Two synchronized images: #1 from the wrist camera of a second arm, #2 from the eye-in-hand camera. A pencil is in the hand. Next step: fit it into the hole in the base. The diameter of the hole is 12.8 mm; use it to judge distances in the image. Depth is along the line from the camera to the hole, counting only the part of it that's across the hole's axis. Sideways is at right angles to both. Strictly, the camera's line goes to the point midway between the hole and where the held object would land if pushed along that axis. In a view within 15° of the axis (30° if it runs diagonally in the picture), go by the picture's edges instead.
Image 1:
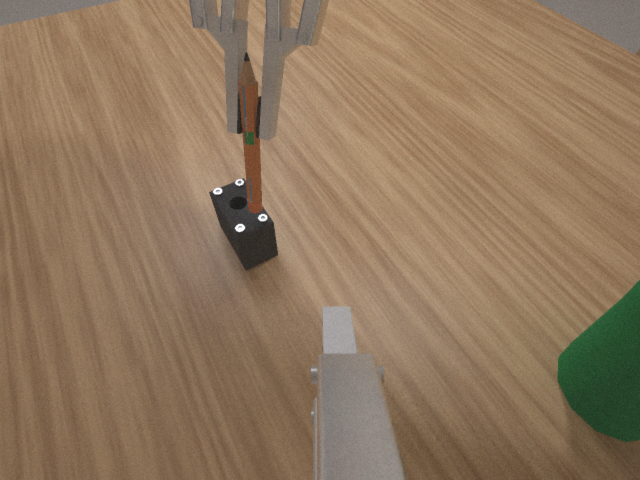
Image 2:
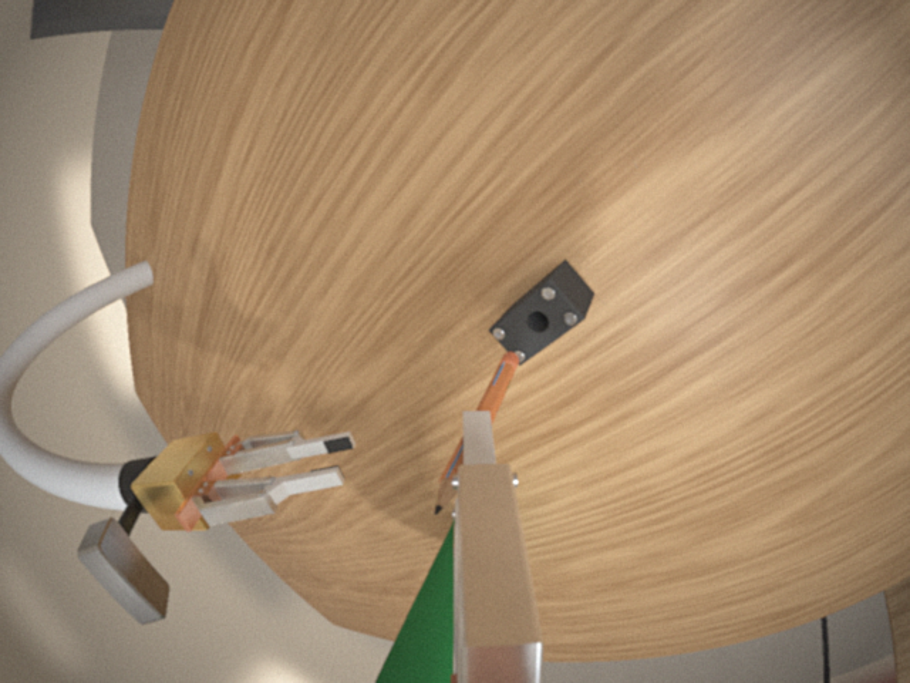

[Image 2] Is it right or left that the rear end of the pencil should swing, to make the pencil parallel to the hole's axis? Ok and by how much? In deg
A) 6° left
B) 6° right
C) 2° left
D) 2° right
A
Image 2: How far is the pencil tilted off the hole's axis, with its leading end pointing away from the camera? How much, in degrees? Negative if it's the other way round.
0
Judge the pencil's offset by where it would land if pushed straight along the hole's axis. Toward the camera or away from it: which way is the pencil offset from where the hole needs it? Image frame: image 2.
Away
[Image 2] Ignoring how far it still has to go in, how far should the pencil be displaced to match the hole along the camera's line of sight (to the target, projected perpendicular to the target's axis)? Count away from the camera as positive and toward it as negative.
-22 mm
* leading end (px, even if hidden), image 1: (255, 209)
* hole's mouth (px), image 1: (238, 202)
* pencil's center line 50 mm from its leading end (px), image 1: (251, 149)
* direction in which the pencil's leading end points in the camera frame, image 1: [-0.09, 0.62, 0.78]
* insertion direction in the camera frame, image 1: [-0.01, 0.56, 0.83]
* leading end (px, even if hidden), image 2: (511, 358)
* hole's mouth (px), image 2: (537, 322)
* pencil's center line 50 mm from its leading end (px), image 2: (484, 416)
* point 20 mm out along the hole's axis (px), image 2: (527, 337)
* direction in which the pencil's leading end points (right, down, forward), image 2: [0.35, -0.45, 0.82]
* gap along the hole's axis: 12 mm
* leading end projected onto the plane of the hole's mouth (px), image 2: (517, 349)
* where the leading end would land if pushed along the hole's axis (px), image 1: (257, 219)
